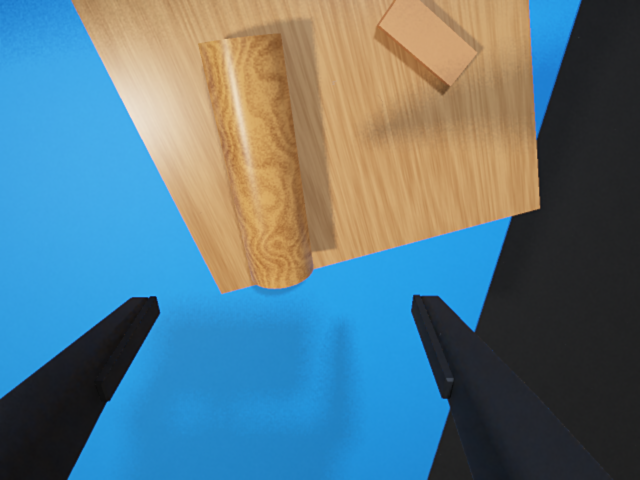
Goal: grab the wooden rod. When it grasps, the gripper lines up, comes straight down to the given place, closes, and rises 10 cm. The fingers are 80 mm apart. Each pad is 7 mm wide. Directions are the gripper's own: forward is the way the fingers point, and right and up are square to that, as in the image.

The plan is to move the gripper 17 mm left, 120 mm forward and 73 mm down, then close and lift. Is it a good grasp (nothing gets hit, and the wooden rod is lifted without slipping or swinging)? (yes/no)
no

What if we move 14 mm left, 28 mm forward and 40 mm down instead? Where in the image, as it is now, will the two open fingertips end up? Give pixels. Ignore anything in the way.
(168, 340) and (355, 339)

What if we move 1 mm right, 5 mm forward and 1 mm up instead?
(168, 292) and (412, 290)

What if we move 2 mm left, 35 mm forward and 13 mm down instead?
(190, 278) and (384, 277)

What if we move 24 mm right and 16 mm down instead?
(238, 341) and (476, 339)

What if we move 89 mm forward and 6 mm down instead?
(222, 211) and (373, 210)

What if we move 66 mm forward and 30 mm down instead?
(217, 274) and (376, 273)

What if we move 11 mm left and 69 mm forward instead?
(188, 216) and (356, 216)
